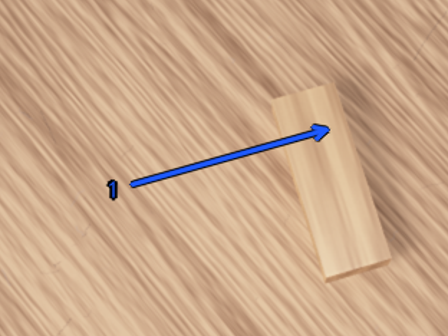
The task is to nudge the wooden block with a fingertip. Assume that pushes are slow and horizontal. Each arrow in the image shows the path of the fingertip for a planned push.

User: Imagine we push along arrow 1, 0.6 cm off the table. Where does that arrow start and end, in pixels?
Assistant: From [132, 184] to [326, 129]

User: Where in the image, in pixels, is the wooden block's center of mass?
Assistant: [329, 182]

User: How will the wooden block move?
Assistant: It slides, and turns clockwise by about 35° (seen from above).
